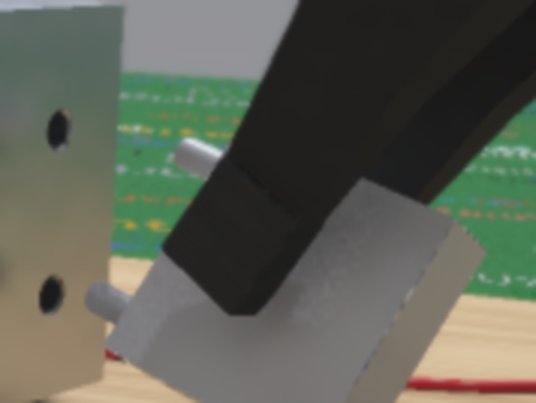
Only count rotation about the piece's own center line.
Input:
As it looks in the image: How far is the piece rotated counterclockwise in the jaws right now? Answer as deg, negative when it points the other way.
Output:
-21
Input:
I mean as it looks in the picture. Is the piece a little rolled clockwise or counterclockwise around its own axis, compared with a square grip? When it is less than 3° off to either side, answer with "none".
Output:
clockwise
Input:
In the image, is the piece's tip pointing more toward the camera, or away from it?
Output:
away
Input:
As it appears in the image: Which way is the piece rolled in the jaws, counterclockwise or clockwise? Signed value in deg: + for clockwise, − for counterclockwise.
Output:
21
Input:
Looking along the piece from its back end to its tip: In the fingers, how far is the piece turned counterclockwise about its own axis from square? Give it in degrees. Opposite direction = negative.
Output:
-21
